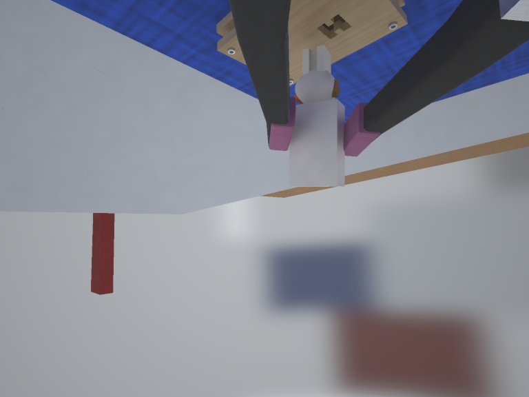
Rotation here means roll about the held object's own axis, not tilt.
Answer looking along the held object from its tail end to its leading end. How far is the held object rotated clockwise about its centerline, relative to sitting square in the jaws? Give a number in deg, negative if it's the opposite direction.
-29

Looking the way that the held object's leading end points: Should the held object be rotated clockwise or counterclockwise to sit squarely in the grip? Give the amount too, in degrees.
29 degrees clockwise
